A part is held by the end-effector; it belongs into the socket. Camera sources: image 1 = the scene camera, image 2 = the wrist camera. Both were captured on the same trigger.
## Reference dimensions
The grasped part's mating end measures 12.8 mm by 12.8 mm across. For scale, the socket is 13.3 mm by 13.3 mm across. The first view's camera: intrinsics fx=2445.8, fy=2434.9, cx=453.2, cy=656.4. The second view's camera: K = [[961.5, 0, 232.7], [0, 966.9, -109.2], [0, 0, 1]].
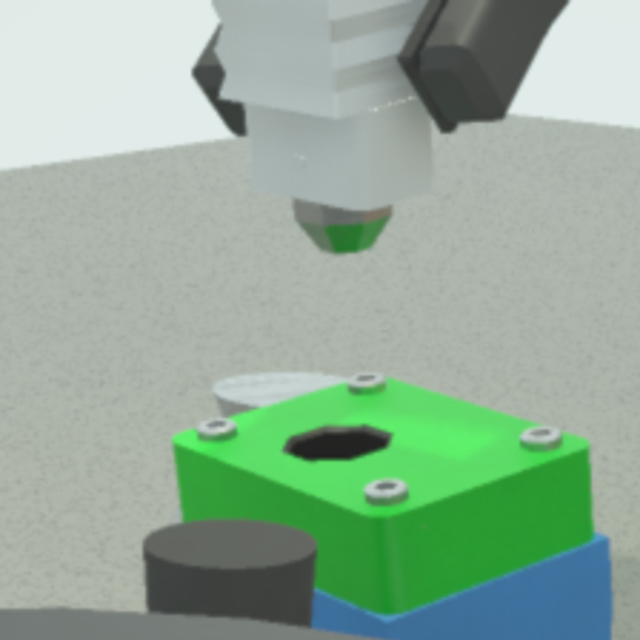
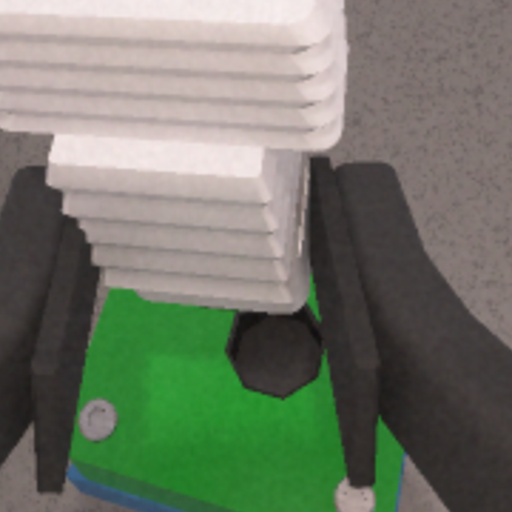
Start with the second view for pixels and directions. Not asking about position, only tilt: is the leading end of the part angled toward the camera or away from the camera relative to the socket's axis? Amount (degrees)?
Toward, 1°
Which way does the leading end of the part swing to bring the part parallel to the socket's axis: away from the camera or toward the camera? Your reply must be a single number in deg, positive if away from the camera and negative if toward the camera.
1
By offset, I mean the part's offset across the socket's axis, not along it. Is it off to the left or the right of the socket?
left
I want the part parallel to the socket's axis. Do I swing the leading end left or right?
Left
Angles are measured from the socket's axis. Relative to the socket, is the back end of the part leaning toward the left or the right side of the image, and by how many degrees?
Toward the left side, 2 degrees
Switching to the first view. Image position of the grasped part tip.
(345, 246)
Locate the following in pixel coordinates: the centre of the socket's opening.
(337, 442)
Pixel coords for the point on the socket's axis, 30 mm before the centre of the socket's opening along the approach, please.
(317, 226)
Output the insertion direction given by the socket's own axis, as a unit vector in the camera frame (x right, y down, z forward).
[0.07, 0.91, 0.41]
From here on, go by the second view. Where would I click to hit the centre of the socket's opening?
(275, 343)
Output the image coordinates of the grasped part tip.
(232, 274)
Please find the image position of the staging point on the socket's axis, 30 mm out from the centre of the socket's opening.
(263, 264)
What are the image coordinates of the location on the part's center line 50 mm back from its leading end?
(165, 60)
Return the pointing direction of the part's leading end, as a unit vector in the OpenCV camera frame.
[0.13, 0.69, 0.71]
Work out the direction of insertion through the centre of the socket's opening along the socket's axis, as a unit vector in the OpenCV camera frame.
[0.09, 0.68, 0.73]
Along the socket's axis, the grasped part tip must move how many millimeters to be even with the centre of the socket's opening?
27.7 mm
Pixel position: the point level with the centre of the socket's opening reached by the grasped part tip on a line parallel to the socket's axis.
(248, 345)
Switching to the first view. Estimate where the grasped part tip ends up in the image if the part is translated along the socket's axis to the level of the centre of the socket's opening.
(363, 446)
